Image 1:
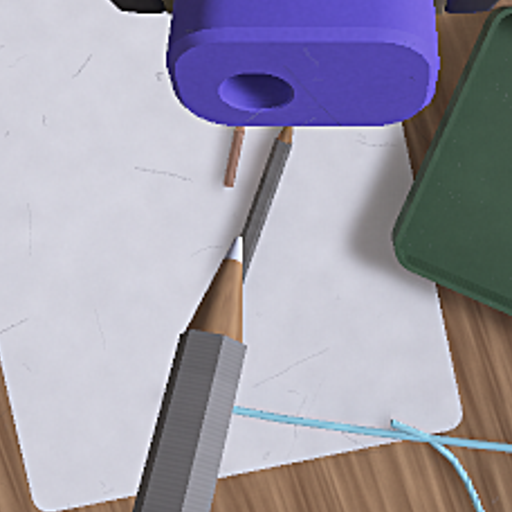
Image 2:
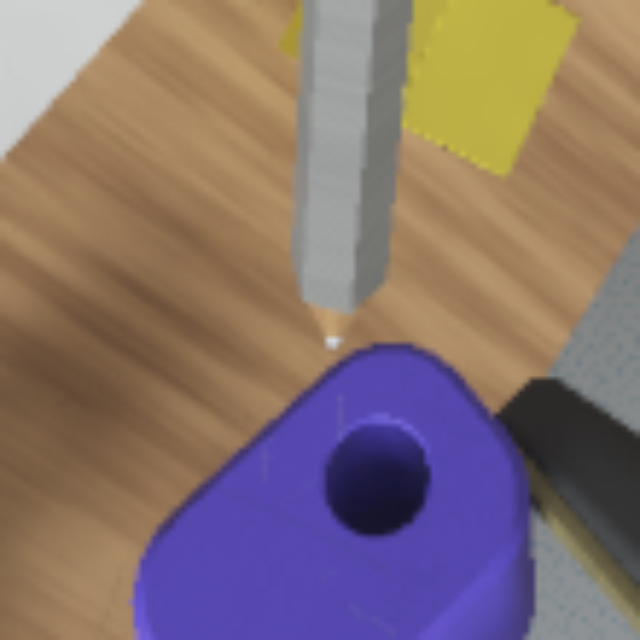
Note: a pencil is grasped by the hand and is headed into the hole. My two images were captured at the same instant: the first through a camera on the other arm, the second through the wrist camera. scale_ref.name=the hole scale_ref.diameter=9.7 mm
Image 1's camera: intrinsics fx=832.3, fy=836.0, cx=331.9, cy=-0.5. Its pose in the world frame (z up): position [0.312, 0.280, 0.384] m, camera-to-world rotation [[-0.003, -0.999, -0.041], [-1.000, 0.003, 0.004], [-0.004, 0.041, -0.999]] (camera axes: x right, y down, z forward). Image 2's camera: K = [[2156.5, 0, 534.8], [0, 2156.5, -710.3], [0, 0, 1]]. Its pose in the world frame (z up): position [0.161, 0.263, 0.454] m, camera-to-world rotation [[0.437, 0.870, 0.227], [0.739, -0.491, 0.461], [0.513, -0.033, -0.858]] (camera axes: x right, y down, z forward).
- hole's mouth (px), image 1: (256, 92)
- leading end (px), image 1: (238, 237)
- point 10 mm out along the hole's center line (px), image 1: (252, 161)
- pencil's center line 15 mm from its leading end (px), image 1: (208, 360)
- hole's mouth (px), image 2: (377, 476)
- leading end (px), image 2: (333, 341)
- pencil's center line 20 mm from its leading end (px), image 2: (342, 221)
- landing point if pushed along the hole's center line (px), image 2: (348, 405)
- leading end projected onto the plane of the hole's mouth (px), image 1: (247, 116)
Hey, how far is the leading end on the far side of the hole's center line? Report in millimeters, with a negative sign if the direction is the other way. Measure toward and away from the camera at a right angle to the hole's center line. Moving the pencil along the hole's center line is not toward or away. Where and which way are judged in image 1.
7
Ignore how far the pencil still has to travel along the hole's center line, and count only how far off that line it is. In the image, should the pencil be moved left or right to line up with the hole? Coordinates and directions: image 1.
Right
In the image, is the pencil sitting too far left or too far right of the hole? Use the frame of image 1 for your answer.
Left
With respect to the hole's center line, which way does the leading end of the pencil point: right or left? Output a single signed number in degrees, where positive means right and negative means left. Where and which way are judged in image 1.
10.0
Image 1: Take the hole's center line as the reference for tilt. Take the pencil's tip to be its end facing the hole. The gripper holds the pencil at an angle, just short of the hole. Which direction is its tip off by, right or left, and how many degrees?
Right, 10.0 degrees
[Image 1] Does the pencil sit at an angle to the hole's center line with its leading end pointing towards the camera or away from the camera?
towards
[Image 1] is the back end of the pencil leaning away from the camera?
yes
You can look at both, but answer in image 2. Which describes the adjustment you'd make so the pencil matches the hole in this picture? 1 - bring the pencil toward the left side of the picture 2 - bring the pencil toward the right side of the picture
2
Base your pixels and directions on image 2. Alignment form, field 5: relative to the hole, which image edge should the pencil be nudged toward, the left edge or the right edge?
Right edge
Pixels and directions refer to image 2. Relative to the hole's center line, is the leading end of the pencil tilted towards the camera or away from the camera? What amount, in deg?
6.6 degrees towards
